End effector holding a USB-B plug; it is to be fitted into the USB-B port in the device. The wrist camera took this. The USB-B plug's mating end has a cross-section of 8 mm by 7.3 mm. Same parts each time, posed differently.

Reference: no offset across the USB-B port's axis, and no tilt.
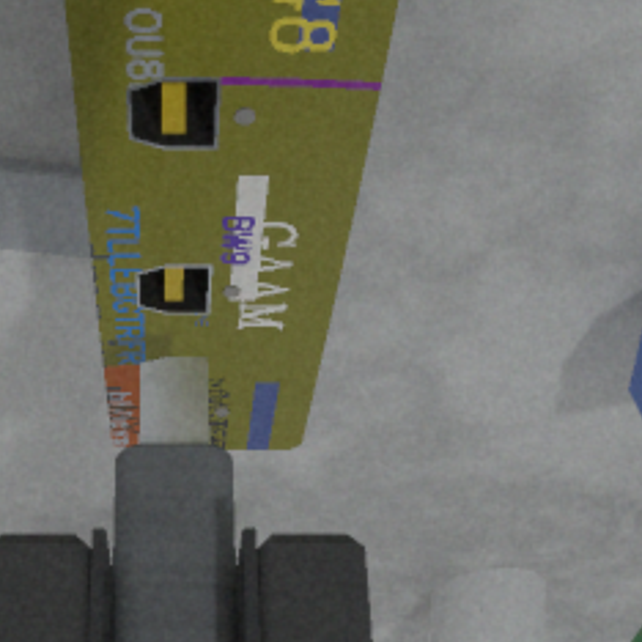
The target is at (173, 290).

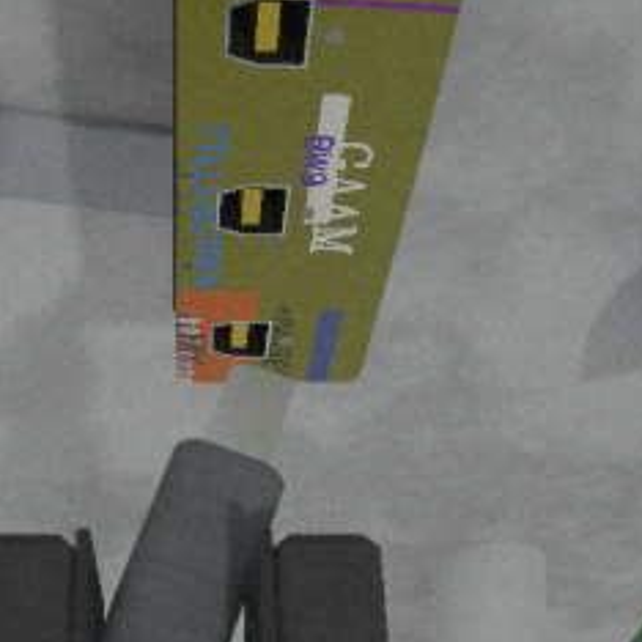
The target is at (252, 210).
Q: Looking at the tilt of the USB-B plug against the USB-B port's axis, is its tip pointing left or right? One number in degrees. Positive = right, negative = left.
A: 20
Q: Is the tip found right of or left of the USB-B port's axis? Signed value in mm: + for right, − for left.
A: 0

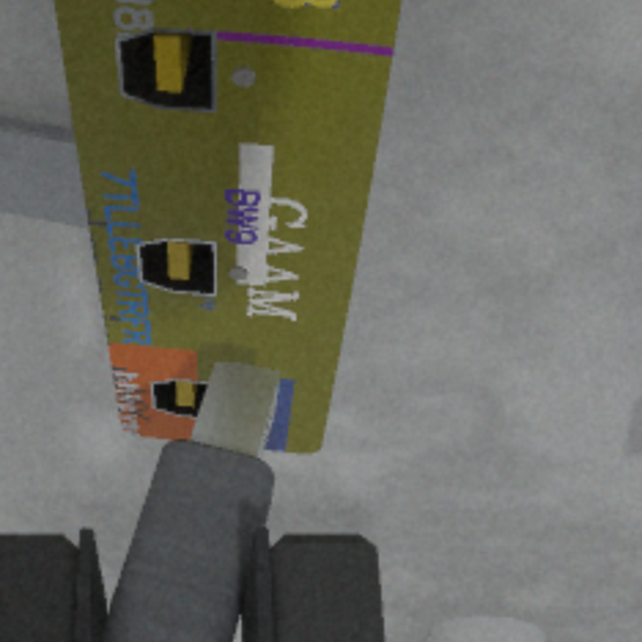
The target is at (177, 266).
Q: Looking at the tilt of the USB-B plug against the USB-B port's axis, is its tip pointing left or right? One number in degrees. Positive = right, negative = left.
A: 8
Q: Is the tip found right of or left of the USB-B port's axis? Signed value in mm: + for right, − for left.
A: 9
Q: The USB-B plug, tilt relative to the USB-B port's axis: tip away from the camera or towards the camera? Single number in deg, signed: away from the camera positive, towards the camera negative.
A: 0

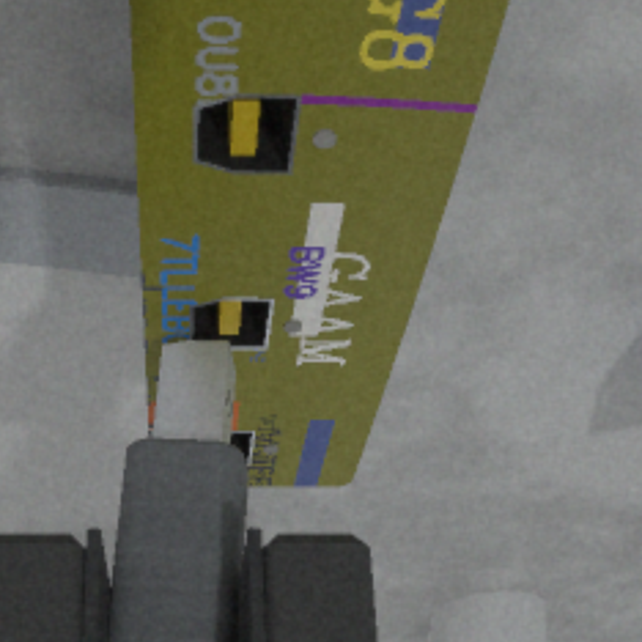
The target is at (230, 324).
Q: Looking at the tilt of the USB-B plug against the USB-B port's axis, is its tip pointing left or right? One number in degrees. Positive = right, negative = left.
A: 6
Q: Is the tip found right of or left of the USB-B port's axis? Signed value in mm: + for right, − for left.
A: -3
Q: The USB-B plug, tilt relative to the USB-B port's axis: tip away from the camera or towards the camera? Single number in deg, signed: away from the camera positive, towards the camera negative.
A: -9

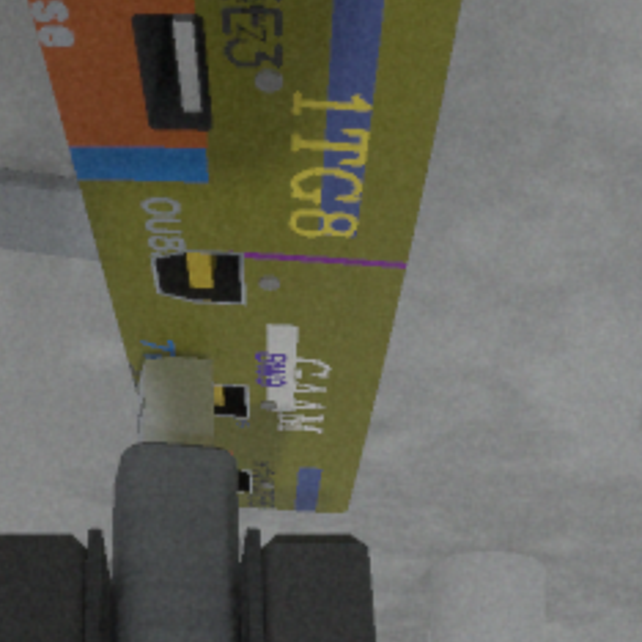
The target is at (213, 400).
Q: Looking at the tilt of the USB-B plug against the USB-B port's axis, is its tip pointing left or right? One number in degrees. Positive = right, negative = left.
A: -6
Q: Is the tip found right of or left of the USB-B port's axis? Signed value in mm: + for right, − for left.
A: -5
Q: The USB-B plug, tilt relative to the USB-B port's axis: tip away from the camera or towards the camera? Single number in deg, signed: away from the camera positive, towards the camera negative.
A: 7

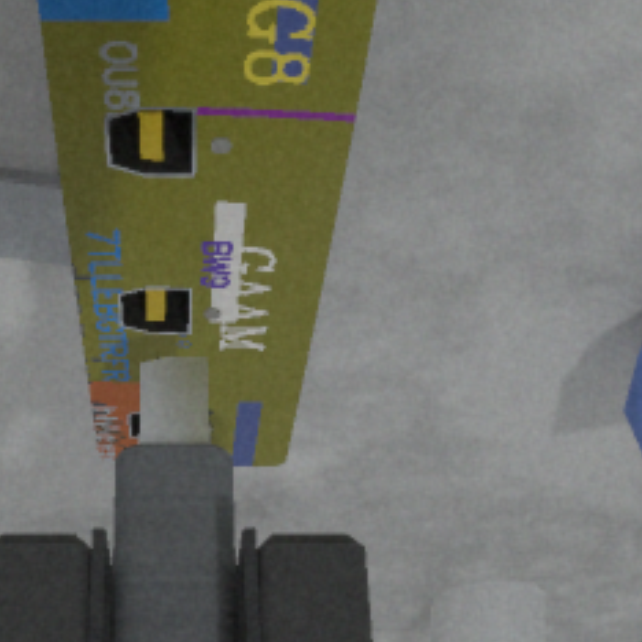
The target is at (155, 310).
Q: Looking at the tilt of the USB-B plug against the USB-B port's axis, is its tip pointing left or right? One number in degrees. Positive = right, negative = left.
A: -2
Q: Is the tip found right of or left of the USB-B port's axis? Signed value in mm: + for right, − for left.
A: 2
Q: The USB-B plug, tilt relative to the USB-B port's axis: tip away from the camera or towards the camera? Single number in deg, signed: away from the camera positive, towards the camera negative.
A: 0

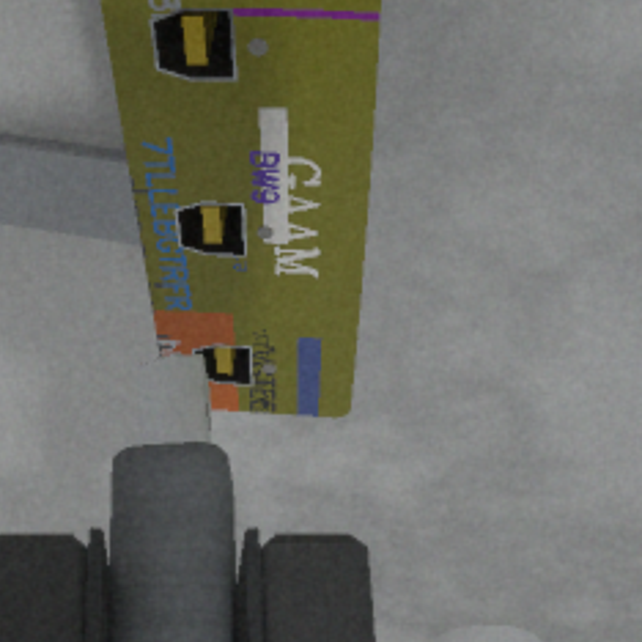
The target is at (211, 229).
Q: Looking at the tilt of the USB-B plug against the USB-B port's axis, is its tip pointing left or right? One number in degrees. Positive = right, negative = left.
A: -8
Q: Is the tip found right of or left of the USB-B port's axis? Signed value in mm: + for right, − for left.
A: -1
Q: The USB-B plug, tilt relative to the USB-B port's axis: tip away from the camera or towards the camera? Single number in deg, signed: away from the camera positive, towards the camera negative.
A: -3

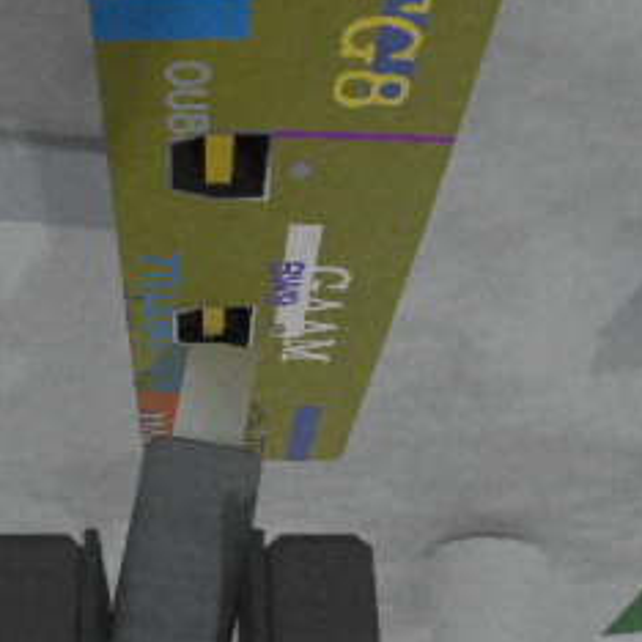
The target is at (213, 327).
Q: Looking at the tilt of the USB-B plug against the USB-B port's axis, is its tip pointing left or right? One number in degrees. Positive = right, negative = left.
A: 11
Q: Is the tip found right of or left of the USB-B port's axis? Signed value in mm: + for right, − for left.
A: 1
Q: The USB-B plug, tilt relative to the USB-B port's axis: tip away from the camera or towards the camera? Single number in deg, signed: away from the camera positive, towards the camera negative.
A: -2
